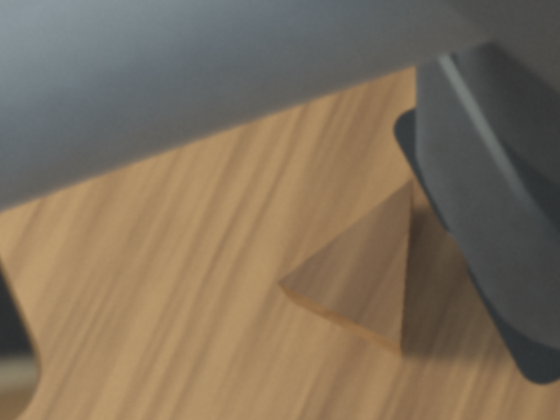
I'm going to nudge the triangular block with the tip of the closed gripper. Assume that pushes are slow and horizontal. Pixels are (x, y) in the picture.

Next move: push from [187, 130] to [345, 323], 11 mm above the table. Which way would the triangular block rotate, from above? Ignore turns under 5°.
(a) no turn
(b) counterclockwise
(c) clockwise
b
